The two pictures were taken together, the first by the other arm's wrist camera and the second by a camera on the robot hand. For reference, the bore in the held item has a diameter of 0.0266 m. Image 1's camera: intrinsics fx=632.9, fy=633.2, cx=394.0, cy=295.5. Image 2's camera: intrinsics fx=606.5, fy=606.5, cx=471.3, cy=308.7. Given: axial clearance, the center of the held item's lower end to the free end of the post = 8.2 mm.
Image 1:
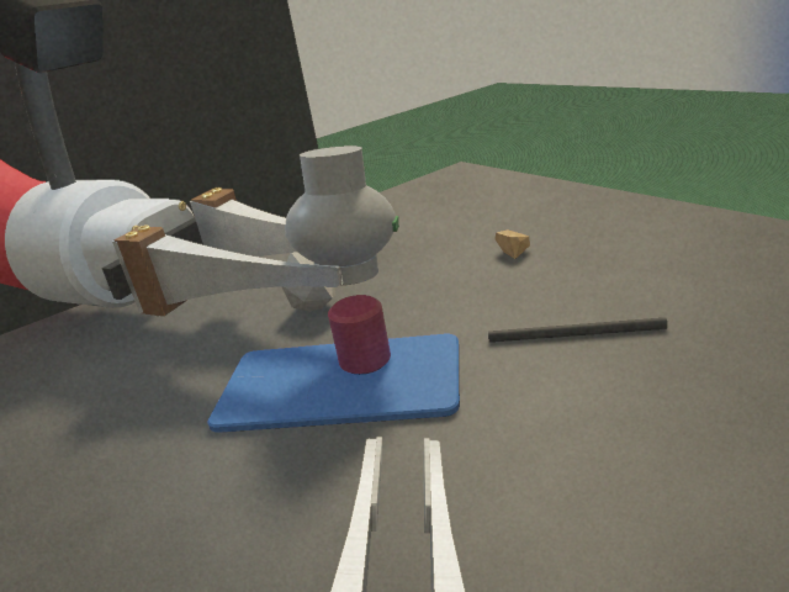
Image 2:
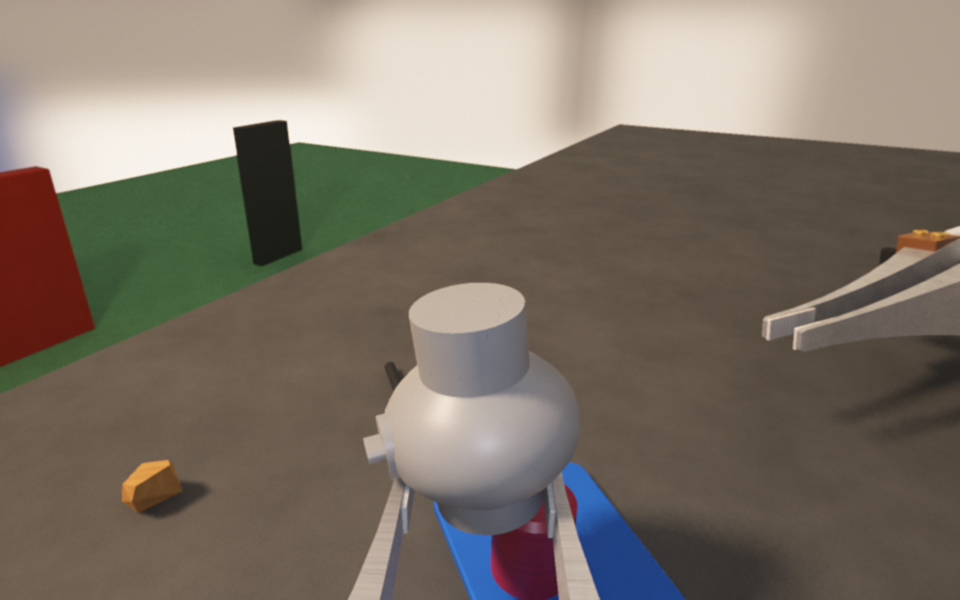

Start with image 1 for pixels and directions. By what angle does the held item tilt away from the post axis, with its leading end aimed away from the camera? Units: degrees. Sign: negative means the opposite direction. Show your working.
If it were straight, the held item would be seen about 66° from end-on
It's seen about 72° from end-on
Its upper end leans 72 - 66 = 6° away from the camera, so its leading end points toward the camera
=> -6
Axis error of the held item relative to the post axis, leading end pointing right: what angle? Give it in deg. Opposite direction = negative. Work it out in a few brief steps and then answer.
Leading end at (347, 275)
50 mm back along its center line: (332, 166)
If it were straight, that would be at (325, 170)
The difference has a component of 7.8 px right
At about 2.32 px/mm, that's 7.8 / 2.32 = 3.4 mm
Its upper end leans asin(3.4 / 50) = 4° that way, so its leading end points left
=> -4
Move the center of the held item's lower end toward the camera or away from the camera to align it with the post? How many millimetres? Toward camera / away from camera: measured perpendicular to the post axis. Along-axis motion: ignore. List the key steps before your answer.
Image 1: leading end at (347, 275), post at (353, 305)
Image 2: leading end at (490, 495), post at (535, 496)
Let g be the gap along the axis, d the offset away from image 1's camera, and s the offset to the right in image 1
s ≈ -0.1 mm
In image 1 it looks 14.5 mm out along the axis: 0.89 g + 0.45 d = 14.5
In image 2 it looks -1.0 mm out along the axis: 0.74 g - 0.44 d + 0.51 s = -1.0
Solving: g = 8.2 mm, d = 16.0 mm
=> toward, 16.0 mm
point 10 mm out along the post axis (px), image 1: (349, 285)
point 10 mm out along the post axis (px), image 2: (537, 468)
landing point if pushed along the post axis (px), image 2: (489, 518)
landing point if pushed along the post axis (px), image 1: (350, 290)
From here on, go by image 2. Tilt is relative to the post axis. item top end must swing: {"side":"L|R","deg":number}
{"side":"R","deg":7}
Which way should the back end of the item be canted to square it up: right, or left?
It should be canted right.
